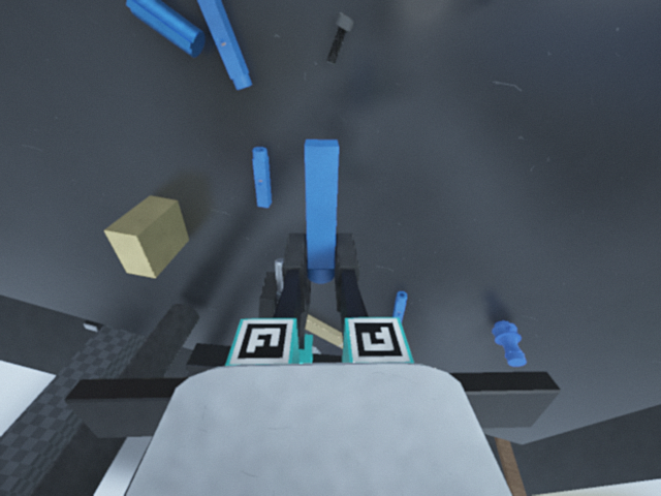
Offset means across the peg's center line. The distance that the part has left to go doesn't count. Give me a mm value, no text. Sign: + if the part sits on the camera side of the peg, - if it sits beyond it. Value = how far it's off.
16
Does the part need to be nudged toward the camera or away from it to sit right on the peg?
Away from it
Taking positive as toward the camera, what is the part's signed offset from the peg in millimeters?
+16 mm
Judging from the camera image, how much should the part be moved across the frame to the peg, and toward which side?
21 mm toward the left
